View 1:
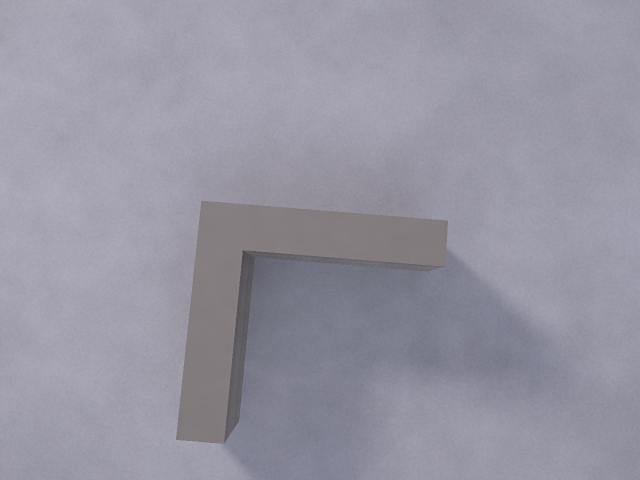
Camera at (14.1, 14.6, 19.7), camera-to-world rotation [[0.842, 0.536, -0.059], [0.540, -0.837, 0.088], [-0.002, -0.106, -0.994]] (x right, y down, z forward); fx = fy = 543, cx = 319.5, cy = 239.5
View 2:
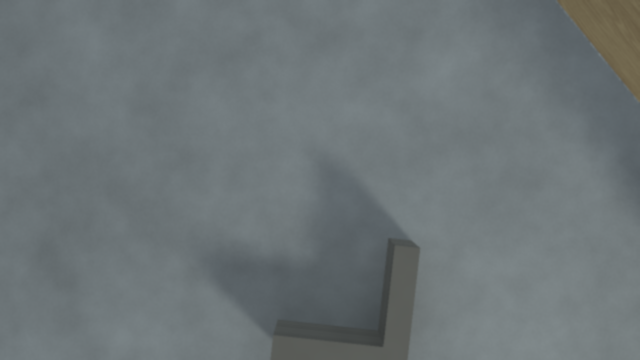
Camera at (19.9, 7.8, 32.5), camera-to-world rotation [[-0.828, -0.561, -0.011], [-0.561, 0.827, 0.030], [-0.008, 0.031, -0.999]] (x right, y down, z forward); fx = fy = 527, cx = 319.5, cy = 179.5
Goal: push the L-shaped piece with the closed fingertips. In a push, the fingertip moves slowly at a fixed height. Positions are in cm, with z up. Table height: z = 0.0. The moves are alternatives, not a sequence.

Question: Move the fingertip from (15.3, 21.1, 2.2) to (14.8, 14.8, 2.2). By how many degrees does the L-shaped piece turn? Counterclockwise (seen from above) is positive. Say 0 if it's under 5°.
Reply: -34

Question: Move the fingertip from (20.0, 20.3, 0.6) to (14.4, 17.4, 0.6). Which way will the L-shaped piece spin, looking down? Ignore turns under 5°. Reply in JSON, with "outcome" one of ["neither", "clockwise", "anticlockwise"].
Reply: {"outcome": "anticlockwise"}

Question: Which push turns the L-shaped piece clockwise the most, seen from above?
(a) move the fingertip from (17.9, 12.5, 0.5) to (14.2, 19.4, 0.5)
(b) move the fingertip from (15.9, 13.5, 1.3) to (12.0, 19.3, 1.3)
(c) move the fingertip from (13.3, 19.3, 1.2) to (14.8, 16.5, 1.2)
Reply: (c)

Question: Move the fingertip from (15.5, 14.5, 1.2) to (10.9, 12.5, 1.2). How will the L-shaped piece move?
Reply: It slides, and turns clockwise by about 5° (seen from above).

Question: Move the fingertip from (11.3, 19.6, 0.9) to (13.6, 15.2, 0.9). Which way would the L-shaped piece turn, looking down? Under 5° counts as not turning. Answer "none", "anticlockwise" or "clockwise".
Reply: clockwise

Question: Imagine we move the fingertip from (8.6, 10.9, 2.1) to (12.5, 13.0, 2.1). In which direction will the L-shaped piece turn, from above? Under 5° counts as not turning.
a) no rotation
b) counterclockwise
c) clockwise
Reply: b

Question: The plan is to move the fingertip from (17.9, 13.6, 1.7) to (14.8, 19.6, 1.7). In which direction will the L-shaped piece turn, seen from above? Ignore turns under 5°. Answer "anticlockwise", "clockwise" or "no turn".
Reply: anticlockwise

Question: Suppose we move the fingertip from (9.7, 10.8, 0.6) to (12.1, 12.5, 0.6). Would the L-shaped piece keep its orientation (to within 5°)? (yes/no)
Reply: no
